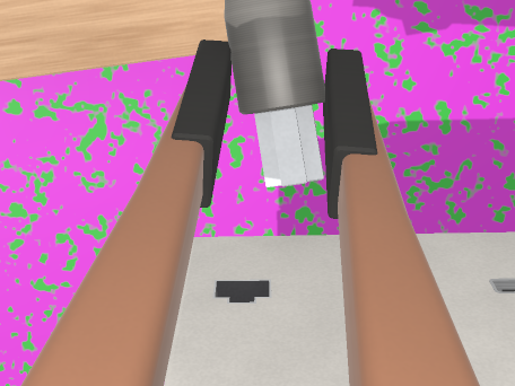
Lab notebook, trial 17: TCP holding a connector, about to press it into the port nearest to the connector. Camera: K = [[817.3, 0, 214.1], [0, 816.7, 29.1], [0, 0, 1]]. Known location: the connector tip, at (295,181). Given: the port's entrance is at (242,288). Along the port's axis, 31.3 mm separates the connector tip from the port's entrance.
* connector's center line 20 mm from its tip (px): (279,83)
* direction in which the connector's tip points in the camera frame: [0.15, 0.99, -0.07]
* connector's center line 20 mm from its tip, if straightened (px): (292,86)
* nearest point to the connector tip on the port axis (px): (236,158)
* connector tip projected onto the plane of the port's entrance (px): (299,321)
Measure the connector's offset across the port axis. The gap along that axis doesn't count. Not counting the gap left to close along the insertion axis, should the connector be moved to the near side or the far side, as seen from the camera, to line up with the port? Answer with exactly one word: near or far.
far
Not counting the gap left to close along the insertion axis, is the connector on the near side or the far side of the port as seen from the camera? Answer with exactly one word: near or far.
near
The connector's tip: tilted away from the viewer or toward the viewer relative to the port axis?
toward
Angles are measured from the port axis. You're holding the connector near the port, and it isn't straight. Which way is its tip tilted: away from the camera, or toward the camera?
toward
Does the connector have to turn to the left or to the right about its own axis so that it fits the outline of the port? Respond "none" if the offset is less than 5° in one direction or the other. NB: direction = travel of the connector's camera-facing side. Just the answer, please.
none
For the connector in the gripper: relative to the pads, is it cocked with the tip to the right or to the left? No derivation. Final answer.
right
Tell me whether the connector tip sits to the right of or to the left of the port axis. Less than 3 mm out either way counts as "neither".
right
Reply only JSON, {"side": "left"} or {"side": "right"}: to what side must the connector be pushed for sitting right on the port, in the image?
{"side": "left"}
